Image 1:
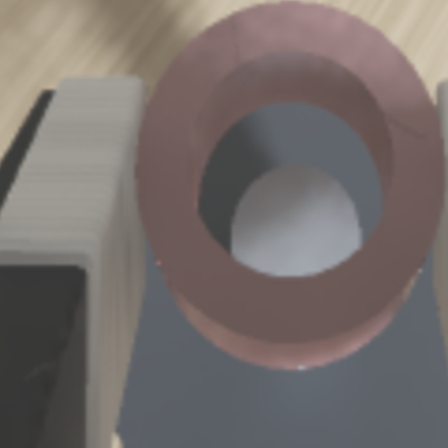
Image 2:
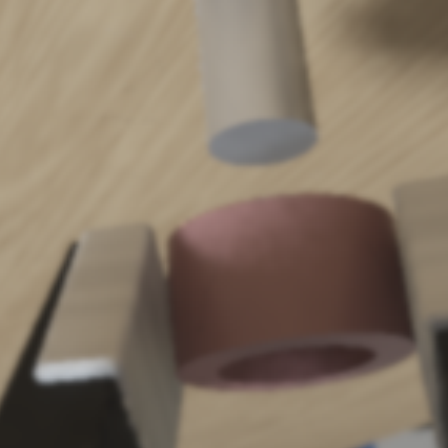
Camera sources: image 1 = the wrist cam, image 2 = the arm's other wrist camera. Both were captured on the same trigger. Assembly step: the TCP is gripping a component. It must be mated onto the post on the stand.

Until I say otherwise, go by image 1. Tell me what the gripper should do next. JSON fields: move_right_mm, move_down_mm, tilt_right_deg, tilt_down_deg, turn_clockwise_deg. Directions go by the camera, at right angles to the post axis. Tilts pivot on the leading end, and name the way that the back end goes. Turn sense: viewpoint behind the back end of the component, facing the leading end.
{"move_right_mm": 0.6, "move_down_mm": 0.8, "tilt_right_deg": 0, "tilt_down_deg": 0, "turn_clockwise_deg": 0}
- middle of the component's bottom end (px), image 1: (290, 199)
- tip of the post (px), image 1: (295, 235)
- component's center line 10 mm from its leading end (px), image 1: (290, 173)
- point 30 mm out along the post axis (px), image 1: (297, 160)
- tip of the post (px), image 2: (263, 143)
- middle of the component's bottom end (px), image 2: (280, 237)
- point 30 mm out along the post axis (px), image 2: (293, 383)
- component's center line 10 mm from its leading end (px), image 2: (290, 317)
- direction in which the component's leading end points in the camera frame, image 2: [-0.11, -0.84, 0.54]
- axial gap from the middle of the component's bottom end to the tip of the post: 12 mm
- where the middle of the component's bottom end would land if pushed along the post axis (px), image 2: (269, 145)
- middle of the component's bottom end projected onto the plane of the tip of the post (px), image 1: (290, 227)
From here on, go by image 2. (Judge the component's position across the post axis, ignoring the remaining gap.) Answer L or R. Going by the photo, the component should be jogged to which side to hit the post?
L
